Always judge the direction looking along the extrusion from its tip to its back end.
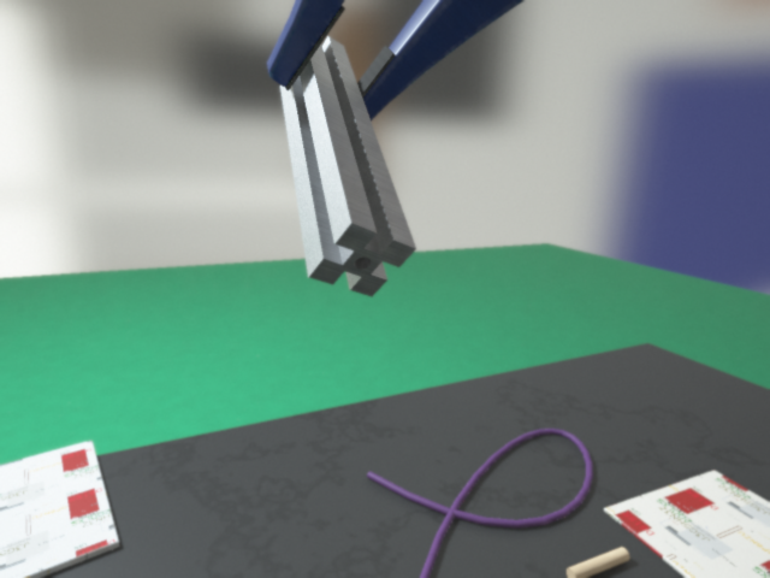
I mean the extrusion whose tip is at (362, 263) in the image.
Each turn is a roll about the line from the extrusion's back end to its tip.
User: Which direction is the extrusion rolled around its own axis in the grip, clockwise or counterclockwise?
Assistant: counterclockwise
